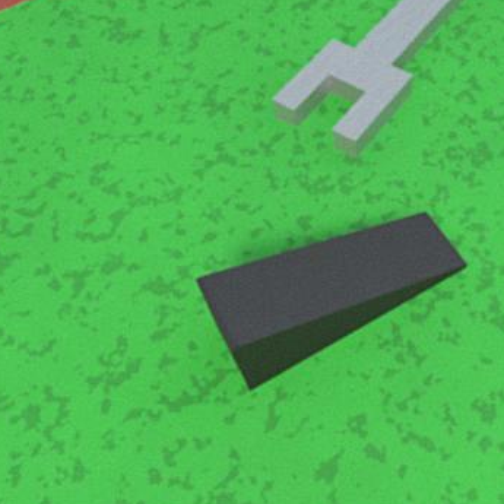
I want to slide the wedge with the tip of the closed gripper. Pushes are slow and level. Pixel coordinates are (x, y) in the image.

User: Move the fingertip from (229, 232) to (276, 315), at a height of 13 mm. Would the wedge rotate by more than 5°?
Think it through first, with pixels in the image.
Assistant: In the image, it goes mostly down.
The center of mass is at (312, 297).
The push's line passes left of the center of mass.
Pushing down, left of the center of mass, turns it counterclockwise.
Answer: Yes.
